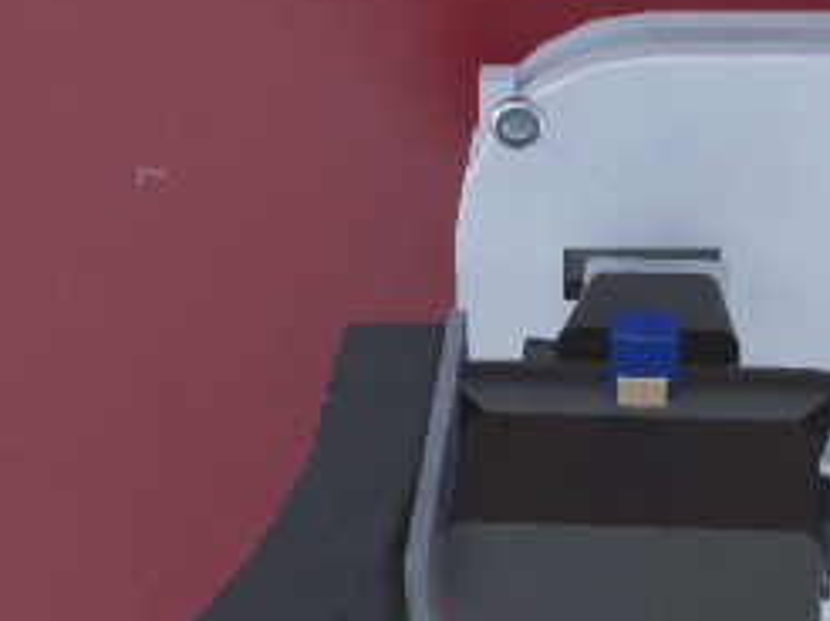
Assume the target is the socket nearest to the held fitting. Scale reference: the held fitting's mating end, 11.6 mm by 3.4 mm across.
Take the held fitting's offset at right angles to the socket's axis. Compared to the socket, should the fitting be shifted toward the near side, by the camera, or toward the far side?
Toward the far side, 1 mm.
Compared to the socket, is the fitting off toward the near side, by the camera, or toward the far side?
Toward the near side, 1 mm.
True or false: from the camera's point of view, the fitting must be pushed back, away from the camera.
True
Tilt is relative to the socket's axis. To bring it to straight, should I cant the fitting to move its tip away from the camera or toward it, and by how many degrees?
Tip away from the camera, 4°
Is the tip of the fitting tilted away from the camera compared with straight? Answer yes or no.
no
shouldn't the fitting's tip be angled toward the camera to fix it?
no
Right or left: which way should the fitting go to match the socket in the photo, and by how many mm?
Left, 1 mm
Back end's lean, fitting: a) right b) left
b
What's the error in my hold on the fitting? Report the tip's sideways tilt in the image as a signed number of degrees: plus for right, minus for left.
3°
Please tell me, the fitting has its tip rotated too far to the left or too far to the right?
Too far to the right.
